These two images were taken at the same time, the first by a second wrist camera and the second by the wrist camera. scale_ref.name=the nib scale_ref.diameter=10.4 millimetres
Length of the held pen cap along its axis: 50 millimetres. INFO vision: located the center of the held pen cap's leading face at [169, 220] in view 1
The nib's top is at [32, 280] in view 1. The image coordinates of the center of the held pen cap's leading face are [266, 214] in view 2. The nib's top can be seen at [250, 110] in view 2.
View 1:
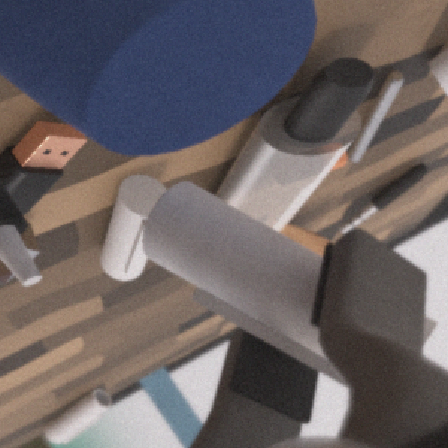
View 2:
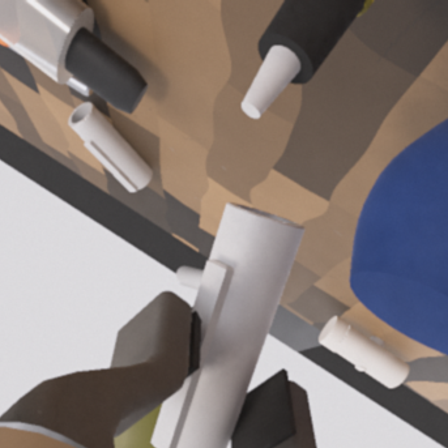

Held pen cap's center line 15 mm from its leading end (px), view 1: [244, 262]
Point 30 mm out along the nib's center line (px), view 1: [132, 426]
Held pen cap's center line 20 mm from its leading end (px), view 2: [233, 313]
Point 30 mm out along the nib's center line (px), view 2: [133, 282]
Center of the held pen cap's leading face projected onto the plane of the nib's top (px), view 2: [276, 199]
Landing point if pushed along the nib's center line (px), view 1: [158, 203]

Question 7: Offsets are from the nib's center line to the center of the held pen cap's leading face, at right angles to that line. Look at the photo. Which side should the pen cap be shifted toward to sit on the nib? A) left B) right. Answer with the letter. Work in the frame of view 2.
A

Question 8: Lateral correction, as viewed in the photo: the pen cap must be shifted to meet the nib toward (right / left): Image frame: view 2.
Left

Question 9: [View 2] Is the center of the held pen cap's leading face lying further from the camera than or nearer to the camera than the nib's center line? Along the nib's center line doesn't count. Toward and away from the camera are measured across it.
Further

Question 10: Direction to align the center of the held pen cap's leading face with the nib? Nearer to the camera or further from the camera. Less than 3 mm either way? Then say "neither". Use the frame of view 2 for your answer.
Nearer

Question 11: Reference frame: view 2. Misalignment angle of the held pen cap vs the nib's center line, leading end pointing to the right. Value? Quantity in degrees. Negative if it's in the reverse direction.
-16

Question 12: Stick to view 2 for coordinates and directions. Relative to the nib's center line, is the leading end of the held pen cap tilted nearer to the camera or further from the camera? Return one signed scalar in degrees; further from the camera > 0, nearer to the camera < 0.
-22

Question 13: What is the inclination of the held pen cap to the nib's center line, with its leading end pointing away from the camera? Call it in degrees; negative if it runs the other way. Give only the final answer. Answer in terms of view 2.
-22
